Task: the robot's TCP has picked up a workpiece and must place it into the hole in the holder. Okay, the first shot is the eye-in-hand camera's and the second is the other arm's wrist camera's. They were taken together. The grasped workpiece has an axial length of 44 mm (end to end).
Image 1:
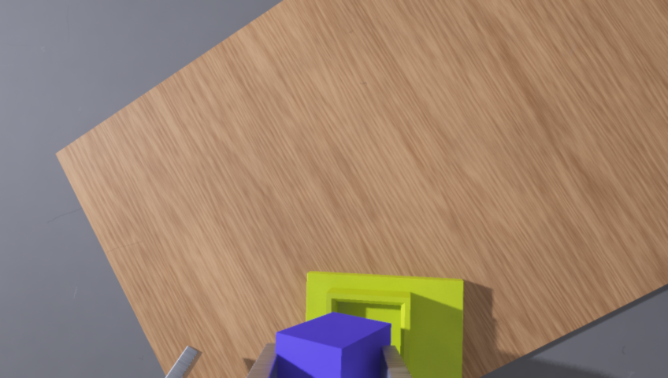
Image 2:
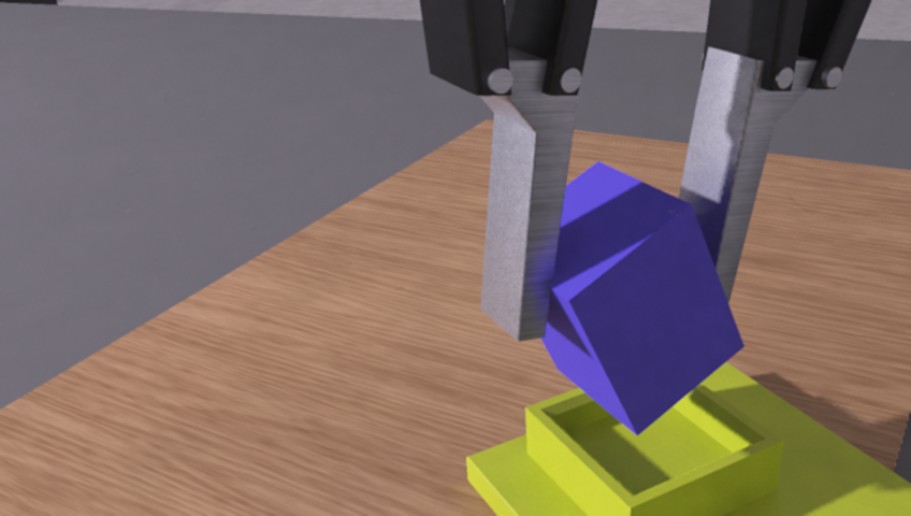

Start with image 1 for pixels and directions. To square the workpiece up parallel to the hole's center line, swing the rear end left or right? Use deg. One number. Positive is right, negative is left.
22.9
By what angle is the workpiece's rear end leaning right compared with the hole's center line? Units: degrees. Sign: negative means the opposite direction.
-22.9
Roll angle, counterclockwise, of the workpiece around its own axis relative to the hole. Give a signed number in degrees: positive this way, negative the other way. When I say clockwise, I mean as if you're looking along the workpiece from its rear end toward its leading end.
0.0
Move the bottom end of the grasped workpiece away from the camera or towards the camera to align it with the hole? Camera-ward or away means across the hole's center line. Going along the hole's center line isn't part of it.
Towards
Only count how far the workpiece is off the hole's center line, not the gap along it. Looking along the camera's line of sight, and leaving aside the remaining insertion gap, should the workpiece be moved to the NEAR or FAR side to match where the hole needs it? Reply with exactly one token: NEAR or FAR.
NEAR
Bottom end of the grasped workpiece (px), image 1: [360, 351]
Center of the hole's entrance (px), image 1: [366, 337]
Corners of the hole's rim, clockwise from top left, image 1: [334, 302], [401, 306], [399, 374], [333, 368]
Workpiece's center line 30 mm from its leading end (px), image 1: [325, 370]
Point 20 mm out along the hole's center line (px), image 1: [363, 350]
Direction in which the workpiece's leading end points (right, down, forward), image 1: [0.54, 0.04, 0.84]
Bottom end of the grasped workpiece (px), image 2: [646, 358]
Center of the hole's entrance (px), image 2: [648, 423]
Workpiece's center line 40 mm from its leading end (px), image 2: [591, 239]
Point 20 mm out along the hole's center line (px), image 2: [650, 357]
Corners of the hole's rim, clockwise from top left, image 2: [550, 410], [660, 369], [753, 437], [634, 488]
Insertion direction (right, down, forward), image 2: [0.07, 0.90, 0.44]
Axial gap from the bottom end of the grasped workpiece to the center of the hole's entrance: 20.3 mm
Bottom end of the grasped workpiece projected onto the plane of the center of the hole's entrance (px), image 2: [644, 426]
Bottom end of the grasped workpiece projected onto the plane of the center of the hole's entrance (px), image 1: [364, 338]
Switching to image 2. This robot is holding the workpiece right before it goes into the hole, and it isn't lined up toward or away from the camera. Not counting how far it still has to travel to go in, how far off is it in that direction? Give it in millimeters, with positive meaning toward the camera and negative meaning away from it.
+1.2 mm
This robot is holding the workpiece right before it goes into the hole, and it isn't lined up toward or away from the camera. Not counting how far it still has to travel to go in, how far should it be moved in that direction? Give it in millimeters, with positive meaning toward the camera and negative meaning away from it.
-1.2 mm
